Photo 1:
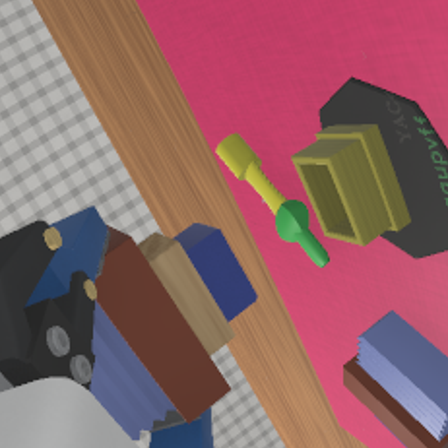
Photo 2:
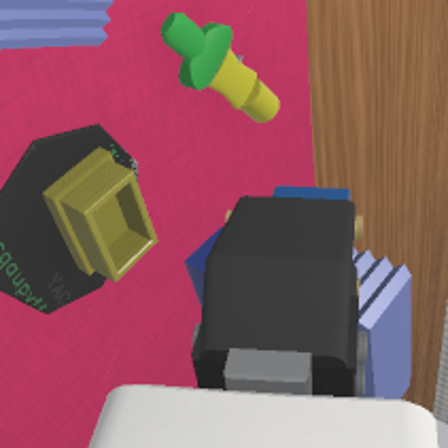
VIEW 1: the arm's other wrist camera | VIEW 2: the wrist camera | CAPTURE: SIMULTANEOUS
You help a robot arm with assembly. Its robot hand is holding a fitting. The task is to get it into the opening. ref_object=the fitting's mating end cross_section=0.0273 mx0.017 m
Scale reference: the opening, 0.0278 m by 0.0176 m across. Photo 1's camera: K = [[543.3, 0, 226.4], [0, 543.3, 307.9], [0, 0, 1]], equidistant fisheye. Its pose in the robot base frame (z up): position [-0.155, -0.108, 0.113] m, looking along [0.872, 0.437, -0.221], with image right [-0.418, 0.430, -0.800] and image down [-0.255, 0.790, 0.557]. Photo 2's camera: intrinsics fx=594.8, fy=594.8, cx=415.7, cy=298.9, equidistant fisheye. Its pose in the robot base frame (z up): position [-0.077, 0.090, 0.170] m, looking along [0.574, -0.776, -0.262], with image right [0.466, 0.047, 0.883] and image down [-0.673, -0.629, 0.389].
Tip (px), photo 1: (227, 259)
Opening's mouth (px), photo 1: (326, 200)
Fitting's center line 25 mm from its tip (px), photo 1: (165, 305)
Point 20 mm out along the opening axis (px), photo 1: (282, 230)
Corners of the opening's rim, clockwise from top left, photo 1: (297, 164), (326, 165), (355, 238), (326, 231)
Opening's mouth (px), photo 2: (124, 228)
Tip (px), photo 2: (212, 274)
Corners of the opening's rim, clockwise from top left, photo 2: (93, 214), (130, 182), (151, 240), (118, 272)
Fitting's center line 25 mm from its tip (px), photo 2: (274, 304)
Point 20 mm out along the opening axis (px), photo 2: (162, 248)
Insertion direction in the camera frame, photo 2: [-0.88, -0.39, 0.26]
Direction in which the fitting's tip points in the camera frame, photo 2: [-0.88, -0.37, 0.31]
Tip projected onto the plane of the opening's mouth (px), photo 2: (127, 230)
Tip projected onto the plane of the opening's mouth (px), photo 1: (323, 196)

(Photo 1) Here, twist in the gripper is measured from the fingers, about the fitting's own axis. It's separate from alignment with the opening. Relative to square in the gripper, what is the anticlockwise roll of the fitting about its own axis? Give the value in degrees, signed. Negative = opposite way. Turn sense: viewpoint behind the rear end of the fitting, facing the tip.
11

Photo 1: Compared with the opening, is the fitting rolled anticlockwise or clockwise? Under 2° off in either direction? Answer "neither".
neither

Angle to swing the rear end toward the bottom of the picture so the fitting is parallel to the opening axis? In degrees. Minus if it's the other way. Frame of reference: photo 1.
-3

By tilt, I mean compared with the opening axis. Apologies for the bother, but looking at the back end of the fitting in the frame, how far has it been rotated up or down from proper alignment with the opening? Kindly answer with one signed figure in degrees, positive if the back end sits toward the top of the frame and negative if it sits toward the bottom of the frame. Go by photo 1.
-3°
